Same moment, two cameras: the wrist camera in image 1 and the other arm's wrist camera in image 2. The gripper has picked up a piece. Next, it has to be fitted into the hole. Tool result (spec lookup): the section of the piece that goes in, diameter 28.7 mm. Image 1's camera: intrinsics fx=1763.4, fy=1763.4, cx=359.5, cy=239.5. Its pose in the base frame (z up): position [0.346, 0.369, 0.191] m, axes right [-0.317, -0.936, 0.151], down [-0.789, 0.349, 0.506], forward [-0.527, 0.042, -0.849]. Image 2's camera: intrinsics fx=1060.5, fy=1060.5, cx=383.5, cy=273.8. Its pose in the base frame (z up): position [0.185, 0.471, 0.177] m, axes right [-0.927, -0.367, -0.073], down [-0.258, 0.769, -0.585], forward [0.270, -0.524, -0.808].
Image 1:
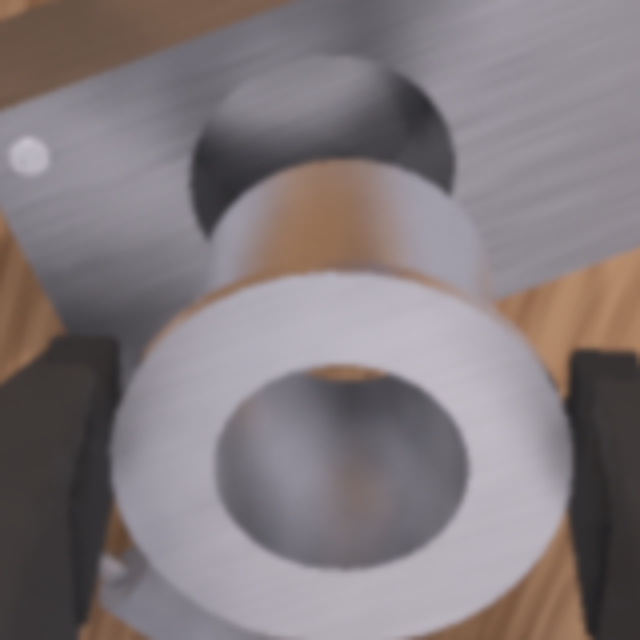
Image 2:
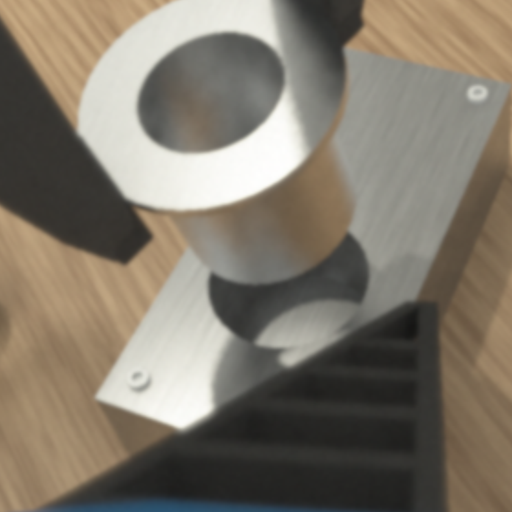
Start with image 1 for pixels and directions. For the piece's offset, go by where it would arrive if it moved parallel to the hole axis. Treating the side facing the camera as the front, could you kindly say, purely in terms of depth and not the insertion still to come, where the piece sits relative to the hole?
Behind it

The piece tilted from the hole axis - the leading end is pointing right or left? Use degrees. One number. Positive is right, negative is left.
9

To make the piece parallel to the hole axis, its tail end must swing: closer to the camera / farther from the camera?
Farther

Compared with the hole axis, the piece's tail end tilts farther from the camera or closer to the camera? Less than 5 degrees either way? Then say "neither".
neither

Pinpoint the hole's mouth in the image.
x=323, y=178

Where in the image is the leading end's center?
x=346, y=289

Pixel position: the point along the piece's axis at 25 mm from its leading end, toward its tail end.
x=342, y=439

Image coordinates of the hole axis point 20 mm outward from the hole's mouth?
x=350, y=274

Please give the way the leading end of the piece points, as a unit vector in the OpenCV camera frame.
[0.01, -0.49, 0.87]

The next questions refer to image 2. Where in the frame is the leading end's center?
x=270, y=206

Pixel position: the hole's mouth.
x=288, y=277

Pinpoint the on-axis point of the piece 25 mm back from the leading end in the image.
x=220, y=110

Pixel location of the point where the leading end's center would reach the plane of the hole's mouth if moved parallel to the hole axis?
x=289, y=282

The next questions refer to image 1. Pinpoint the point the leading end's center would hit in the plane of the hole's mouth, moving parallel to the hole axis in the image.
x=318, y=185
